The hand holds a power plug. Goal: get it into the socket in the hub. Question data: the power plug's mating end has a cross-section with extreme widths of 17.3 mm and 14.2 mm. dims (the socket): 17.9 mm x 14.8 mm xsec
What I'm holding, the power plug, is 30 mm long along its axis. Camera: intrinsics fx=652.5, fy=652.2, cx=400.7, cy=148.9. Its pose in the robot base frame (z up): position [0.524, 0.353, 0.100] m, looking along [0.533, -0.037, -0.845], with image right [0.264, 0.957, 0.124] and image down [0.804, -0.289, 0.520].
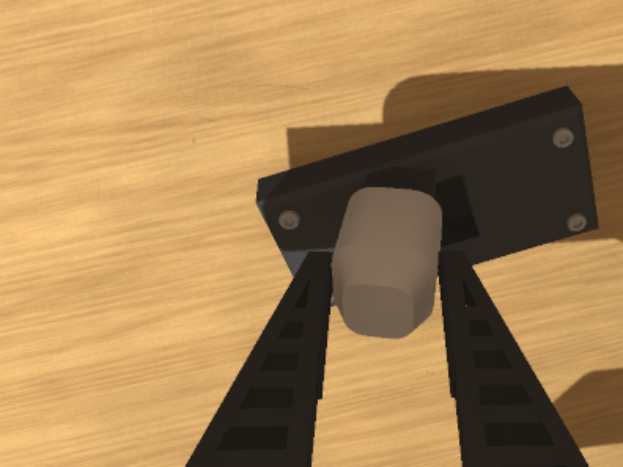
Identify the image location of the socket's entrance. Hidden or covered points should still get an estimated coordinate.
(439, 215)
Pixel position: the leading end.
(400, 198)
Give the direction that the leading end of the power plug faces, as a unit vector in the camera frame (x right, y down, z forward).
[0.13, -0.59, 0.80]
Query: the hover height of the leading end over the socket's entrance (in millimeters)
2.4 mm
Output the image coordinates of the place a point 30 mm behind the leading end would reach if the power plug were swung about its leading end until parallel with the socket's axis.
(422, 300)
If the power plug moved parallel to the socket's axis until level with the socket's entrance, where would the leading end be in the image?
(399, 192)
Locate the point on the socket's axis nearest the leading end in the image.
(441, 222)
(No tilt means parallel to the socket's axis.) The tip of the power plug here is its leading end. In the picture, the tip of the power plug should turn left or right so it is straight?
left
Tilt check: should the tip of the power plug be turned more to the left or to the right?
left
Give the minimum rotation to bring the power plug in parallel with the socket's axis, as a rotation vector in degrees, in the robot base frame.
[-15, -1, 0]
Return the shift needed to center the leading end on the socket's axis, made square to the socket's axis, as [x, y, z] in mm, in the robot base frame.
[9.3, 6.7, 0.0]
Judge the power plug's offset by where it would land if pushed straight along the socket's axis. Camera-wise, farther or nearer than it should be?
Nearer
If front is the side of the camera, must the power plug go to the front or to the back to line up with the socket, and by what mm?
To the back, 8.9 mm.
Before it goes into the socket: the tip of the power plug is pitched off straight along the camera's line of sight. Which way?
Toward the lens
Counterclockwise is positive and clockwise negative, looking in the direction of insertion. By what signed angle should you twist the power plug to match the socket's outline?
+16°
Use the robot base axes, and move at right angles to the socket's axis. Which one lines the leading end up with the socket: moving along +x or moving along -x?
+x
